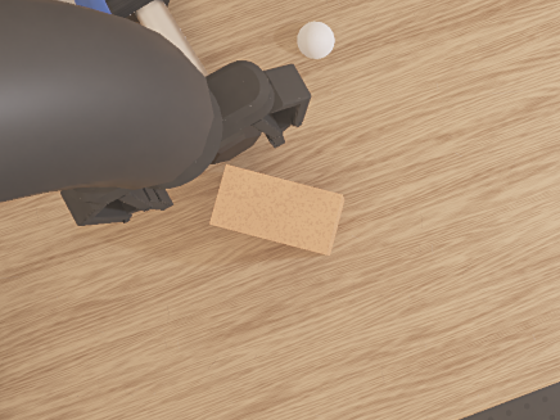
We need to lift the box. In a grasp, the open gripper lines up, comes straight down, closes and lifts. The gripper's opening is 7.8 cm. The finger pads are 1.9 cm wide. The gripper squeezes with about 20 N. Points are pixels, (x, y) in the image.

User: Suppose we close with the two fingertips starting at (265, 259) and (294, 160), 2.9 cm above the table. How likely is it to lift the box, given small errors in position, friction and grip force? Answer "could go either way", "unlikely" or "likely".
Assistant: likely
